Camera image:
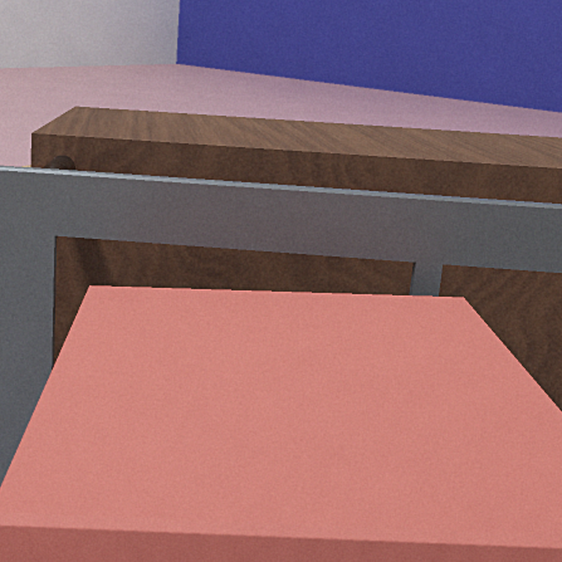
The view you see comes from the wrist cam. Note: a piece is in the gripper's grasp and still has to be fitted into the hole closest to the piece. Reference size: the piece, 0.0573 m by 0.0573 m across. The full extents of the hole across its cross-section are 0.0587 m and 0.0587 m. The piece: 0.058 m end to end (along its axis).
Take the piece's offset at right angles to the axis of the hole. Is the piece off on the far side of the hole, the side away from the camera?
Yes
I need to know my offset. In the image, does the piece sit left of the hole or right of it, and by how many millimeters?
Right of it, 7.5 mm
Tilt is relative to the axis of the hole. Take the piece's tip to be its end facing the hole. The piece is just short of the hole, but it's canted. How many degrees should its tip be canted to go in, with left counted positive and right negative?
-2°
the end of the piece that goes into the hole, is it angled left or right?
left
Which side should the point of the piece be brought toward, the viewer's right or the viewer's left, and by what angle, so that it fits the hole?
The viewer's right, 2°
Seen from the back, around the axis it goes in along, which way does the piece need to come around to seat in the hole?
Clockwise
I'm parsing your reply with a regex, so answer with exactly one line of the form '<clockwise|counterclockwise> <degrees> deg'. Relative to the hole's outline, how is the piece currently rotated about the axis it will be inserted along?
counterclockwise 2 deg
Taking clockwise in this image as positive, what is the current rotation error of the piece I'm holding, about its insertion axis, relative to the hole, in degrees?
-2°
